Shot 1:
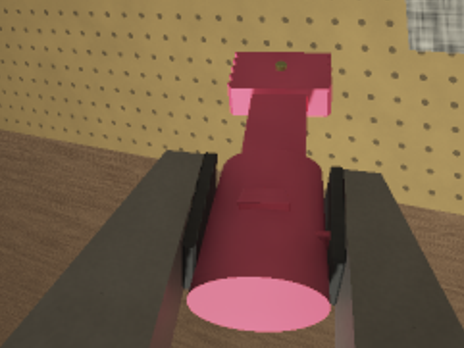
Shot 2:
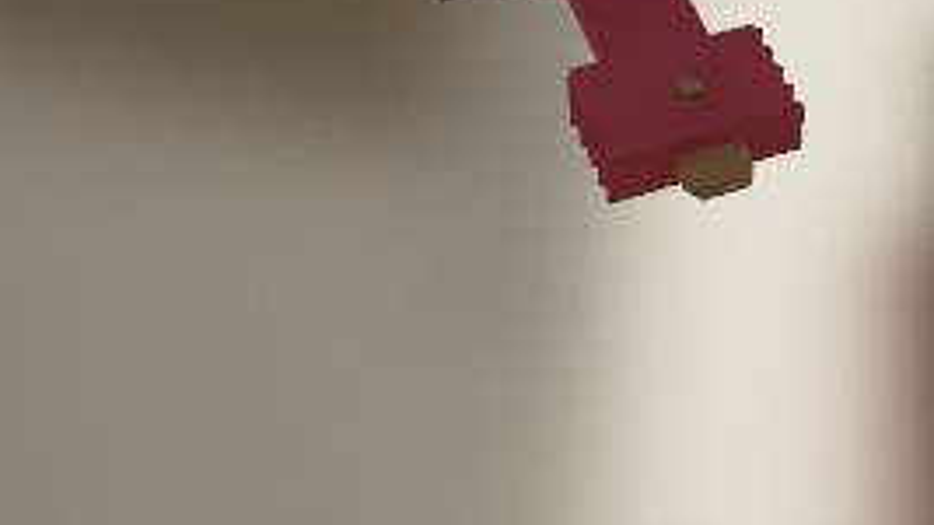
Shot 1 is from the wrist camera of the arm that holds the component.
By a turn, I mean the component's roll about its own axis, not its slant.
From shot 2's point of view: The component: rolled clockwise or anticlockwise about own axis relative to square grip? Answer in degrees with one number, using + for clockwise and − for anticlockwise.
+7
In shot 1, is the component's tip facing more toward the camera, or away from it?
Away
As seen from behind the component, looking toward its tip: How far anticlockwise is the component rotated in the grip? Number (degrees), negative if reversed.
+7
